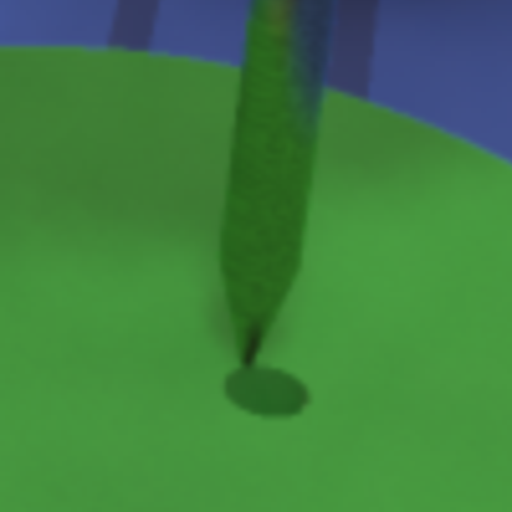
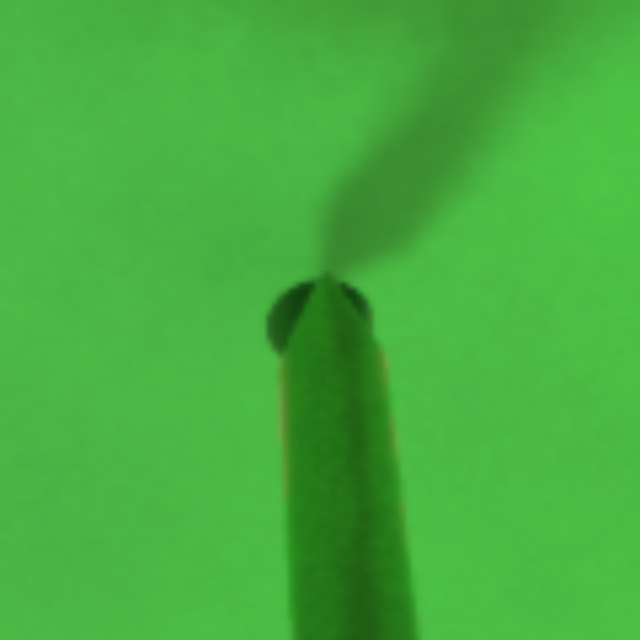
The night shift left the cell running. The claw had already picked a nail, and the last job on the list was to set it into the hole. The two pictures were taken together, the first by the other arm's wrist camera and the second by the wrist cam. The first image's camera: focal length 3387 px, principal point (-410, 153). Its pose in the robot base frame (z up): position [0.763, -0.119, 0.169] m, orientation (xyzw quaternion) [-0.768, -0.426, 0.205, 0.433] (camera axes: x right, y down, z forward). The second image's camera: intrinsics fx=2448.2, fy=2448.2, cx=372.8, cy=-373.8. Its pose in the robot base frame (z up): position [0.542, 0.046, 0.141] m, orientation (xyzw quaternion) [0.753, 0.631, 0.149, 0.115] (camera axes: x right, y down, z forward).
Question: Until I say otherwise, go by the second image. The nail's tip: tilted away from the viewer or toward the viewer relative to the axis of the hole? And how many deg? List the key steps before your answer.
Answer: If it were straight, the nail would be seen about 36° from end-on
It's seen about 33° from end-on
Its tail end leans 36 - 33 = 3° toward the viewer, so its tip points away from the viewer
So: Away, 3°

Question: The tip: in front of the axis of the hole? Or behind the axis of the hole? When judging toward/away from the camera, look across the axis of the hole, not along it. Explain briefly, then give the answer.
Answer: The second image: tip at (325, 279), hole at (320, 324)
The first image: tip at (246, 363), hole at (266, 391)
Let g be the gap along the axis, d the offset away from the second image's camera, and s the offset to the right in the second image
s ≈ 0.6 mm
In the second image it looks -2.4 mm out along the axis: 0.61 g + 0.8 d = -2.4
In the first image it looks 1.7 mm out along the axis: 0.82 g - 0.41 d + 0.41 s = 1.7
Solving: g = 0.2 mm, d = -3.2 mm
So: In front

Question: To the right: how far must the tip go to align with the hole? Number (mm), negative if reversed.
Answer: -0.6
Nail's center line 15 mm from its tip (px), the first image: (269, 187)
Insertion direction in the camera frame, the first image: [-0.05, 0.84, 0.54]
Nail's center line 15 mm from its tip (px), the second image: (338, 441)
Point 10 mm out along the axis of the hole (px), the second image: (331, 441)
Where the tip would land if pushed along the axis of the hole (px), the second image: (325, 278)
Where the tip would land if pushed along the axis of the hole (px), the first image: (245, 365)
